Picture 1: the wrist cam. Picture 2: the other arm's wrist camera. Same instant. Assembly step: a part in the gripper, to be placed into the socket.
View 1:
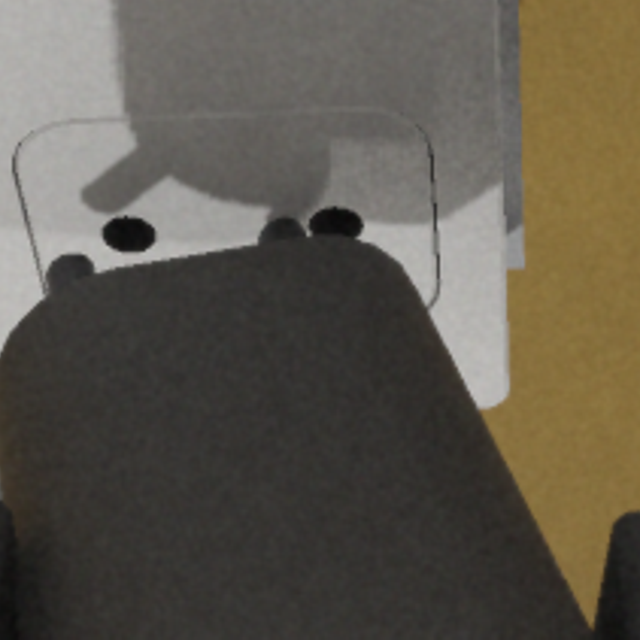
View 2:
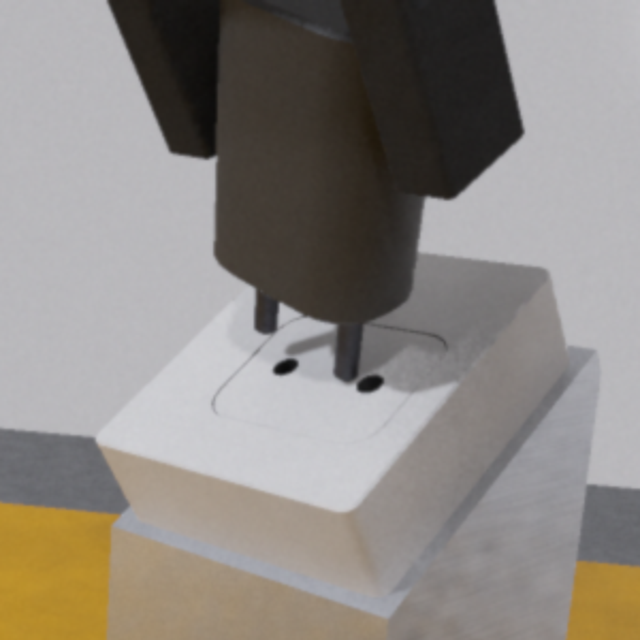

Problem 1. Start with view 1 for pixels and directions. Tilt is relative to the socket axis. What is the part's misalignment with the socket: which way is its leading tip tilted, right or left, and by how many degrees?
Left, 14 degrees
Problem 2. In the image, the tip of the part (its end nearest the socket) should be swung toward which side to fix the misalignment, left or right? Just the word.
right
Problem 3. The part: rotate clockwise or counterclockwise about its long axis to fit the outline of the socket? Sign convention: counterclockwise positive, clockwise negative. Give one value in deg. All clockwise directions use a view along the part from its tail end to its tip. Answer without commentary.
6
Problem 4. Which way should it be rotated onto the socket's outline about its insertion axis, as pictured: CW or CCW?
CCW
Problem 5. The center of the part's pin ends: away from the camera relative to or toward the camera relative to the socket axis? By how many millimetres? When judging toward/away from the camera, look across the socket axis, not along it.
Toward, 0.3 mm
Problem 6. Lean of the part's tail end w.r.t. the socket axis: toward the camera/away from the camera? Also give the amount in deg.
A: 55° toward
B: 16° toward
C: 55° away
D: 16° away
B
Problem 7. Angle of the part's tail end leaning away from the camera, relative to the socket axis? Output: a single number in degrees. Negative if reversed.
-16
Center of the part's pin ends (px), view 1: (176, 252)
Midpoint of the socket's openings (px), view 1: (232, 230)
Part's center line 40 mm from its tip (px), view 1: (280, 588)
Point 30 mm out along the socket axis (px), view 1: (207, 534)
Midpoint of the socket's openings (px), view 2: (326, 375)
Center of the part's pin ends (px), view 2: (304, 352)
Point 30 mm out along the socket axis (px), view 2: (272, 229)
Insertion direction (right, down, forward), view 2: [0.31, 0.71, 0.63]
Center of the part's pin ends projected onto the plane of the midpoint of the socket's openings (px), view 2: (310, 367)
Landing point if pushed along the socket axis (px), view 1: (179, 223)
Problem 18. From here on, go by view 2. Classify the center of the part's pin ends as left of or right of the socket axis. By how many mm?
Left, 2.2 mm
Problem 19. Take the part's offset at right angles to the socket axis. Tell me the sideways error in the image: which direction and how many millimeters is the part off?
Left, 2.2 mm
